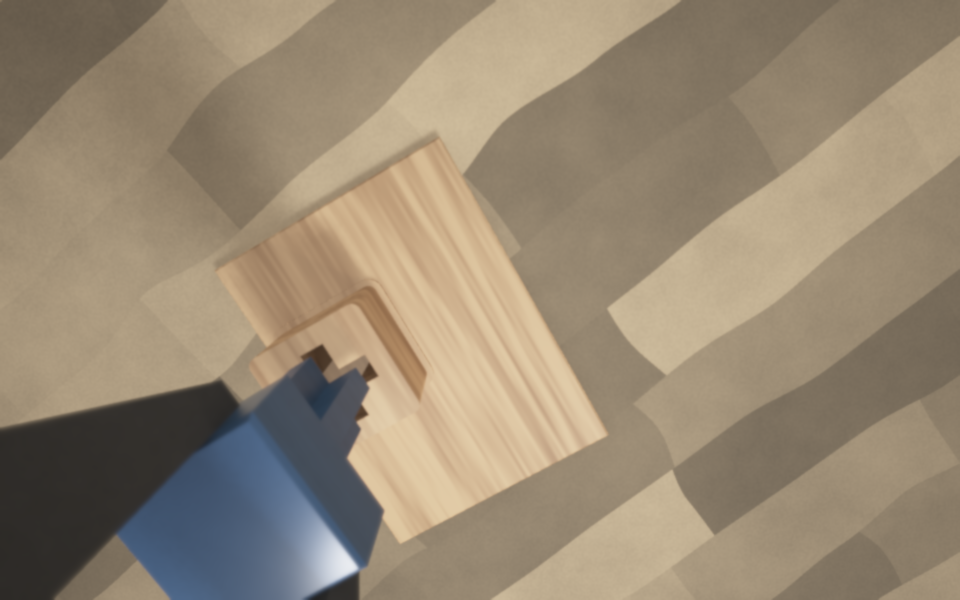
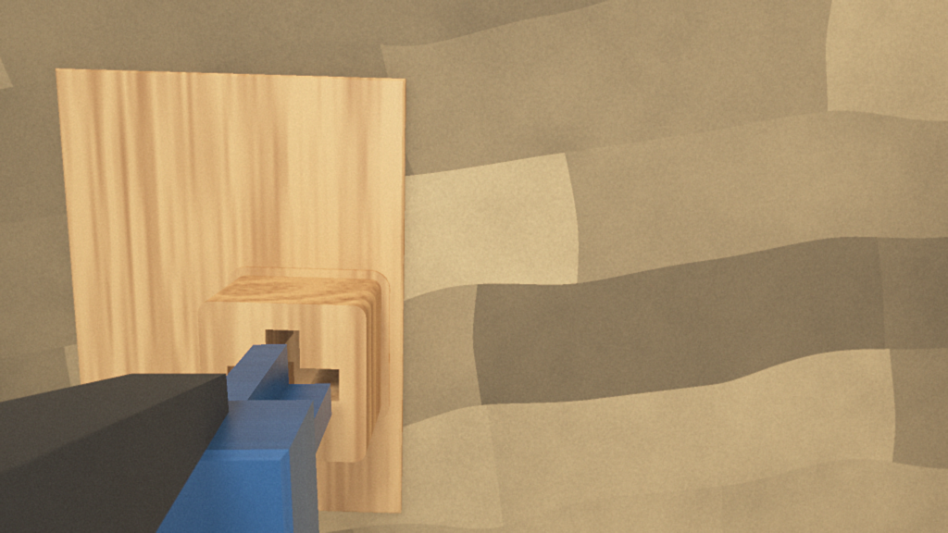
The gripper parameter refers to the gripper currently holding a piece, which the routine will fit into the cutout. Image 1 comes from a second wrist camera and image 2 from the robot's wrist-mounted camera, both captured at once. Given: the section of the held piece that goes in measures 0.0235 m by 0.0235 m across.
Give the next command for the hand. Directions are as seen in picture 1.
It's lined up and straight, so guide it straight in.
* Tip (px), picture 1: x=326, y=399
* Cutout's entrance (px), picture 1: x=335, y=386
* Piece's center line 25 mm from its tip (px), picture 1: x=295, y=443
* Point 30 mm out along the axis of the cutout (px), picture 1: x=304, y=432
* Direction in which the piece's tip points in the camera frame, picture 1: [0.01, -0.23, 0.97]
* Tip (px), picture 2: x=273, y=399
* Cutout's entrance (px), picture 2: x=283, y=383
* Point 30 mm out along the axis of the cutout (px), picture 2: x=241, y=443
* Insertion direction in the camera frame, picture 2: [0.01, -0.20, 0.98]
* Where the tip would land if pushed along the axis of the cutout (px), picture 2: x=284, y=383
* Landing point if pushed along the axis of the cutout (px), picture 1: x=334, y=386
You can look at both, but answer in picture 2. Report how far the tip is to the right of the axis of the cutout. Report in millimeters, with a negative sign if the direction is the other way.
+0.3
